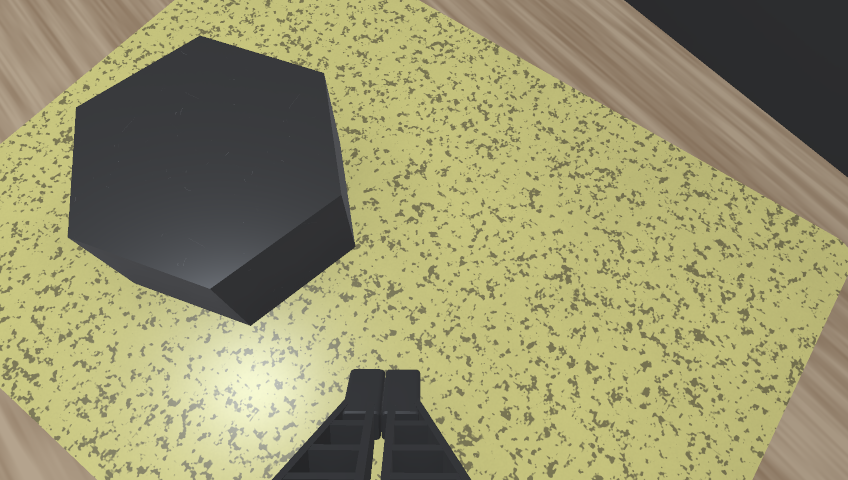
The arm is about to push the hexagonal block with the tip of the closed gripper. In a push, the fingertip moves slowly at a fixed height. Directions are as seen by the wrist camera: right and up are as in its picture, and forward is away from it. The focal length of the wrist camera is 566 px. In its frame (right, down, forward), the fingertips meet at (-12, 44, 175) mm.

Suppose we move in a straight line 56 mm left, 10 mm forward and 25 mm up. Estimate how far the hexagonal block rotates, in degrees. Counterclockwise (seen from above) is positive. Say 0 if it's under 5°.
-18

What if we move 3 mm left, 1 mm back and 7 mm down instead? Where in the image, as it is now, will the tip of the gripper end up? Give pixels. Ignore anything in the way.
(374, 404)

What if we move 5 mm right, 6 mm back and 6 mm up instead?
(400, 365)

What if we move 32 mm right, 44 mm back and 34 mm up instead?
(509, 281)

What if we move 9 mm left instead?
(356, 381)
